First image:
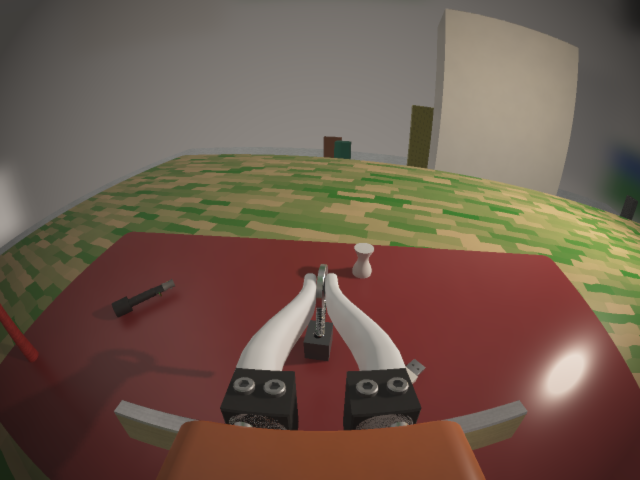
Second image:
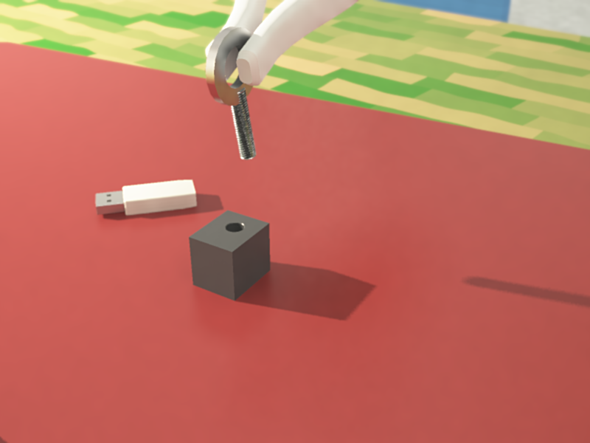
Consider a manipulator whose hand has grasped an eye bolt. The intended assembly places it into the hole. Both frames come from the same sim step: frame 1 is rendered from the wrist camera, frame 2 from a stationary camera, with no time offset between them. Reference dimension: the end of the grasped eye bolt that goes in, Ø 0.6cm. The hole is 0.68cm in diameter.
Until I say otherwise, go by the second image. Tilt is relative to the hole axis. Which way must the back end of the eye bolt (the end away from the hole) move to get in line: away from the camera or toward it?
Away from the camera
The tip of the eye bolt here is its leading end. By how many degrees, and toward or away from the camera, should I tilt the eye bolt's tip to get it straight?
8 degrees, toward the camera.
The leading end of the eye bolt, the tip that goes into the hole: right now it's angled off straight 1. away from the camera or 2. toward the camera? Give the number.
1
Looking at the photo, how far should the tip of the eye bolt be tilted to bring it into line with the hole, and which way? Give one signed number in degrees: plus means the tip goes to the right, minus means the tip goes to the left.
-7°
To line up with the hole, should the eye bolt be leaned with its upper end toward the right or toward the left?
Its upper end should be leaned toward the right.
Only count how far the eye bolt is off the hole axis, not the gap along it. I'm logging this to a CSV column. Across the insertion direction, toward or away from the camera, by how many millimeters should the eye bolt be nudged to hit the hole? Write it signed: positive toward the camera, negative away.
16
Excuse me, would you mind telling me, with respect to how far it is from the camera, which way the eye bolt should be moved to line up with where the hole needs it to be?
Nearer the camera
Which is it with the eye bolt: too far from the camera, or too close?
Too far from the camera, 16 mm.
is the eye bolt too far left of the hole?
no
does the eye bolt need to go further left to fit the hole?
yes
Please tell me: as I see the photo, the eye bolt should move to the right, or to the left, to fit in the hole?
To the left
